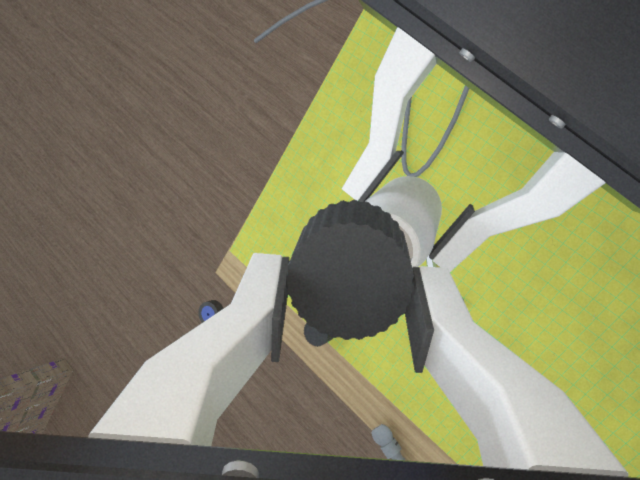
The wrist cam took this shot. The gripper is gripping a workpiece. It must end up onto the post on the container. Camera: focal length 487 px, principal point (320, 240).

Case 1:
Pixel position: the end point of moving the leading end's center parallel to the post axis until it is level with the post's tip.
(365, 236)
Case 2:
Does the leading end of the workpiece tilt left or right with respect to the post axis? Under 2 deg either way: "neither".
Left
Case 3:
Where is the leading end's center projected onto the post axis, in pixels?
(369, 268)
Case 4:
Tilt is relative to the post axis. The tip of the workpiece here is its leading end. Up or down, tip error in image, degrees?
Up 5°
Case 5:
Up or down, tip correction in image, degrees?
Down 5°
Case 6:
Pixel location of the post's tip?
(380, 250)
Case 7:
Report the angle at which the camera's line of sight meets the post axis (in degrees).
17 deg
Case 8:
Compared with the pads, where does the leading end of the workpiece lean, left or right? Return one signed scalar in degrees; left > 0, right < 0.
-5
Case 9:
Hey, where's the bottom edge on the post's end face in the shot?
(379, 285)
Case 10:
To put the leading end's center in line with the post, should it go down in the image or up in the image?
Down
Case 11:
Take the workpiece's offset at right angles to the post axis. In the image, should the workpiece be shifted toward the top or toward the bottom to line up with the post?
Toward the bottom
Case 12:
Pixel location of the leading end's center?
(352, 252)
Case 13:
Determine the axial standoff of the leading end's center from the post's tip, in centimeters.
2.0 cm
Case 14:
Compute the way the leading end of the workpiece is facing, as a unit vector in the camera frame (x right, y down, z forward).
[0.09, -0.33, 0.94]
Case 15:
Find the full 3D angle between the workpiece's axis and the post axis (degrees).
12 deg
